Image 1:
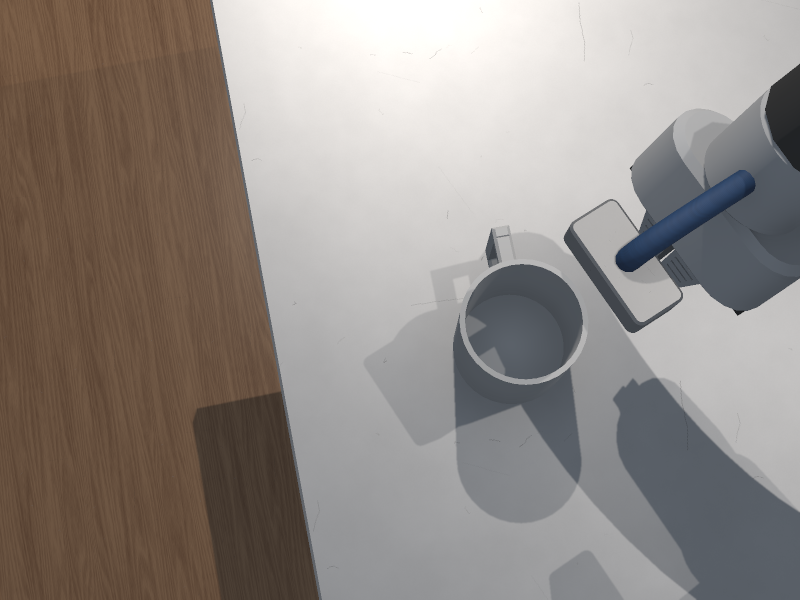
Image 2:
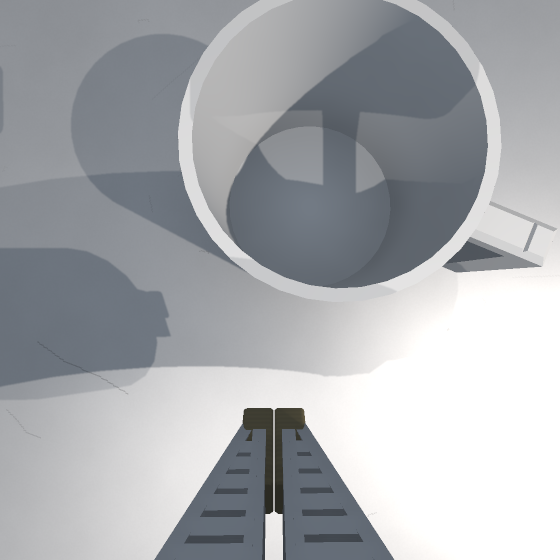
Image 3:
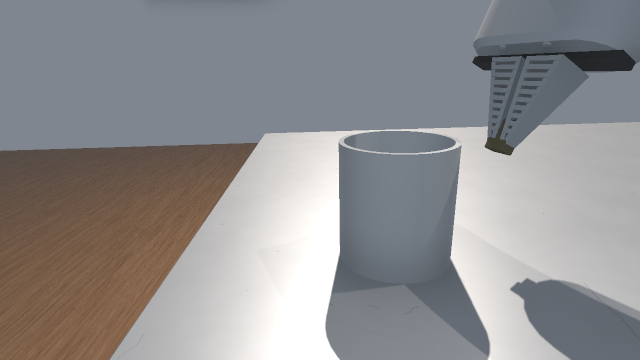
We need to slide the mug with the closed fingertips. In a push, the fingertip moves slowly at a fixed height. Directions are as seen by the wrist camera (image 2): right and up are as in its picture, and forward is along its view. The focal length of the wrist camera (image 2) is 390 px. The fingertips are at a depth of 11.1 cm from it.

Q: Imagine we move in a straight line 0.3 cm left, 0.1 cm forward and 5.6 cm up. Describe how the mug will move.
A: It slides, and turns clockwise by about 15° (seen from above).

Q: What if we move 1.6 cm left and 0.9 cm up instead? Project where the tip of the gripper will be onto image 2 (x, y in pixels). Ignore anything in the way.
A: (218, 390)

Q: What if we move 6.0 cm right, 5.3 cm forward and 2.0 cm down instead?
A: (419, 423)

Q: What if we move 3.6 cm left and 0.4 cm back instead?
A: (141, 427)

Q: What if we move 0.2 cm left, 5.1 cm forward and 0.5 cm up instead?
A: (272, 366)

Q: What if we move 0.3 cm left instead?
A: (263, 421)

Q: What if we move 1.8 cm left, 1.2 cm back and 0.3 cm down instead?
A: (202, 450)

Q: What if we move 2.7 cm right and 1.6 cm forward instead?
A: (357, 404)

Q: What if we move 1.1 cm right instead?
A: (311, 421)
